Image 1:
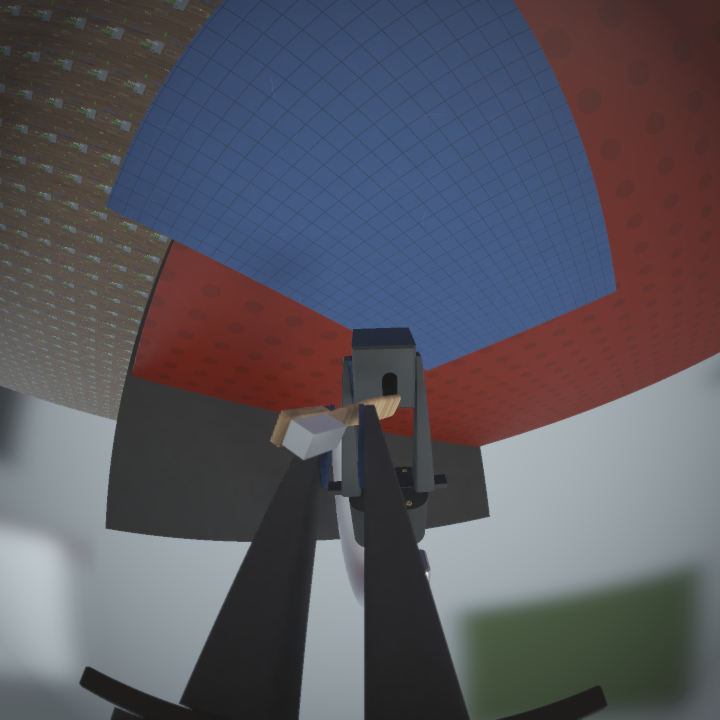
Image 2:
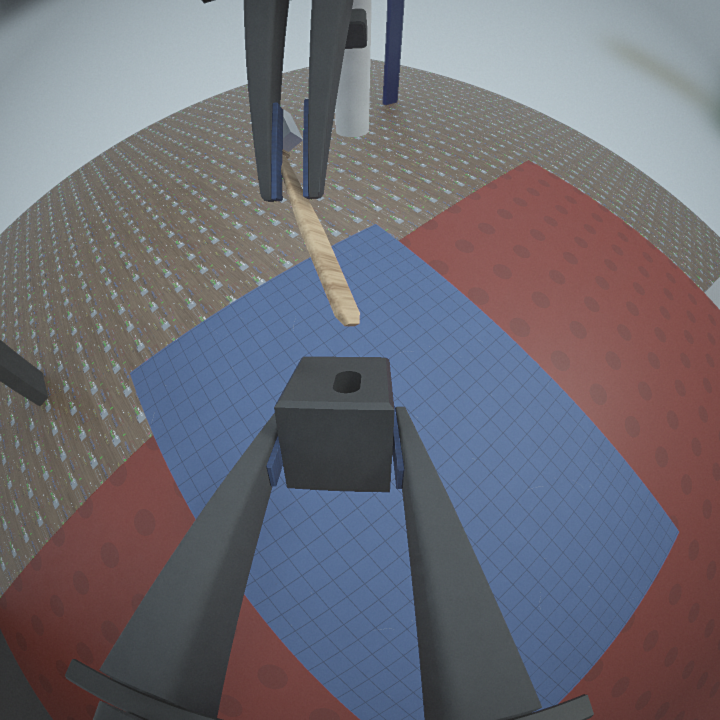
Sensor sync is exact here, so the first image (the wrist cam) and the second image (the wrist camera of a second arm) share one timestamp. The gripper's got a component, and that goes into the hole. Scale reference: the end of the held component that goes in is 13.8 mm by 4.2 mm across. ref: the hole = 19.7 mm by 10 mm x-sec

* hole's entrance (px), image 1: [389, 386]
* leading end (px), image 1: [396, 404]
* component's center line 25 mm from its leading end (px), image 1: [380, 408]
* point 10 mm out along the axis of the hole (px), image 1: [391, 393]
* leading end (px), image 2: [352, 324]
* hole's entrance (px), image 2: [347, 381]
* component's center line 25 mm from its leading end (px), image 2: [326, 263]
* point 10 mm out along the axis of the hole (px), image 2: [347, 356]
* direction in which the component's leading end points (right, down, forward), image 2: [0.38, 0.92, -0.09]
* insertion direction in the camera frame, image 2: [0.00, 0.93, 0.37]
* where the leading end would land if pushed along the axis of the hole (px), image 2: [352, 382]
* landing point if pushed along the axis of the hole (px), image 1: [393, 387]
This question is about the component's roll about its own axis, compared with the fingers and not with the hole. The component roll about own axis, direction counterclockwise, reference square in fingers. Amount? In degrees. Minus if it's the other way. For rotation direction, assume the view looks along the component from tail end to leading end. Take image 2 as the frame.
-28
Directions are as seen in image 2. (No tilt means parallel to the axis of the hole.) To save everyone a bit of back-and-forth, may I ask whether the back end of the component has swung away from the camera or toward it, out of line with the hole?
Away
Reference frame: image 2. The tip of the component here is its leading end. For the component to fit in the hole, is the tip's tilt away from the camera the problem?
No
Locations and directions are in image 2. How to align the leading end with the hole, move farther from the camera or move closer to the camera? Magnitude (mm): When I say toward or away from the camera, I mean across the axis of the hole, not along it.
1.4 mm farther
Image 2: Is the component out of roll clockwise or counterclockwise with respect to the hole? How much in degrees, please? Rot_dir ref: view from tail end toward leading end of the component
22 deg clockwise
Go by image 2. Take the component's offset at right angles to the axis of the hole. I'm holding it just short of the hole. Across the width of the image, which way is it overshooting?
To the right.
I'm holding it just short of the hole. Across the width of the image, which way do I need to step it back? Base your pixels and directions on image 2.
To the left.
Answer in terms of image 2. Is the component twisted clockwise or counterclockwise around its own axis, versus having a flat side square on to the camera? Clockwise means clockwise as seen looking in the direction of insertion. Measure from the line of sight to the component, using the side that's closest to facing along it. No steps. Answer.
clockwise
